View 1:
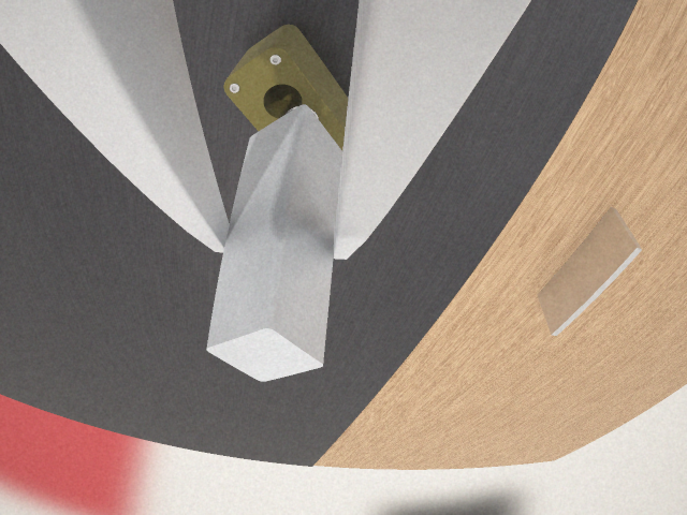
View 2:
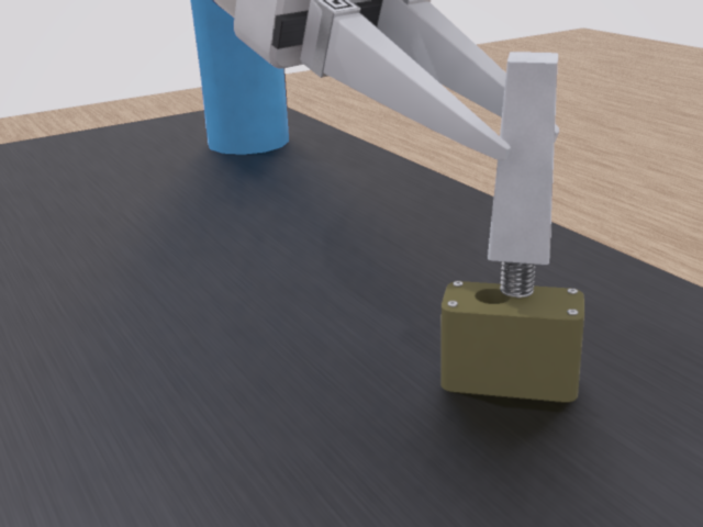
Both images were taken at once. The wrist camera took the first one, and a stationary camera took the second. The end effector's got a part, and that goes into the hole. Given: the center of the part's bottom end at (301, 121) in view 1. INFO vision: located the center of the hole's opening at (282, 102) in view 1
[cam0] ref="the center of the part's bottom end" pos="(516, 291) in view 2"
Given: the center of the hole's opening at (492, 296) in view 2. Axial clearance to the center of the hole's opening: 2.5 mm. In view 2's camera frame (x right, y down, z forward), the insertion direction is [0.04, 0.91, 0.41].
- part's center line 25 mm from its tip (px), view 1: (295, 151)
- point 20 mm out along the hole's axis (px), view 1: (276, 122)
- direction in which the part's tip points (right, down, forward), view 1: [0.00, -0.74, 0.67]
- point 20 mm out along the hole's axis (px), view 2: (493, 258)
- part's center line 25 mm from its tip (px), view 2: (520, 243)
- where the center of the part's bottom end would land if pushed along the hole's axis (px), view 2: (516, 295)
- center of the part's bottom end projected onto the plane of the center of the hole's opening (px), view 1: (301, 118)
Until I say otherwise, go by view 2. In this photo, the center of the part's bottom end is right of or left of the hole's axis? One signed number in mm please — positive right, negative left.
11.3
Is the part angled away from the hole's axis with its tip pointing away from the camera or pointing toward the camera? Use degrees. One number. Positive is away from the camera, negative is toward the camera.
1
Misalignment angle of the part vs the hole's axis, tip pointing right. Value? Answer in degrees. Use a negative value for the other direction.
-1
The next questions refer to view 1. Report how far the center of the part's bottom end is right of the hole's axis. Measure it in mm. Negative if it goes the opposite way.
10.0
